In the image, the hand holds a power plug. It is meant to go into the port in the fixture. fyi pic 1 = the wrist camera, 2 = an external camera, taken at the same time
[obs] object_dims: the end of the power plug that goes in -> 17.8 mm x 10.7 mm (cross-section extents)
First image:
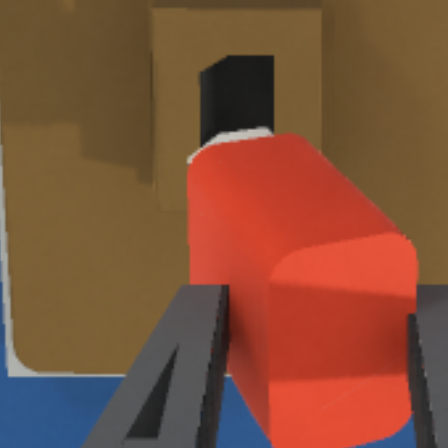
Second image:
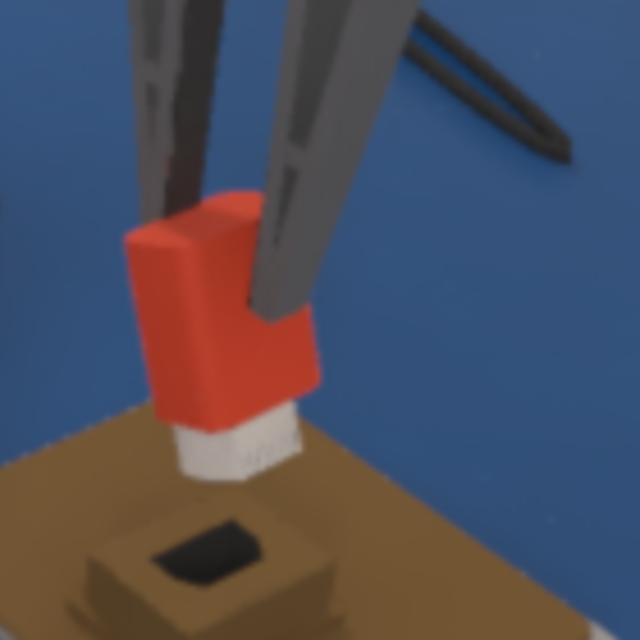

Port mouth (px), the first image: (237, 113)
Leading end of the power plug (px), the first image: (228, 195)
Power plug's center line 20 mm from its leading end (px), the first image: (278, 261)
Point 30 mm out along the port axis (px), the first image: (220, 202)
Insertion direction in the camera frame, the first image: [0.00, -0.22, 0.98]
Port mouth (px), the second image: (212, 555)
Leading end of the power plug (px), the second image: (248, 459)
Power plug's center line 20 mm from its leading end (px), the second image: (228, 341)
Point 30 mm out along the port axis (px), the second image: (234, 408)
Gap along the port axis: 18 mm
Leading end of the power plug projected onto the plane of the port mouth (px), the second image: (234, 545)
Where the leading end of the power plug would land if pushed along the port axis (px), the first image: (237, 143)
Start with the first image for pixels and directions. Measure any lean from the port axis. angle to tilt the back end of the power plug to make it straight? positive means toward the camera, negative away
-5°
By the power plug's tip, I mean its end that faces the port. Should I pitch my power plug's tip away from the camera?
No.
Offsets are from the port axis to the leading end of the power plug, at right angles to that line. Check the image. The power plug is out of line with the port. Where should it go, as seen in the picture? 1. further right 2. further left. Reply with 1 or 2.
2
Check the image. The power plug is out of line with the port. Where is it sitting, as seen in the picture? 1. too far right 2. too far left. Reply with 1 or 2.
1
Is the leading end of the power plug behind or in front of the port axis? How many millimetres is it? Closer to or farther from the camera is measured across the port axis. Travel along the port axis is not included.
5 mm behind
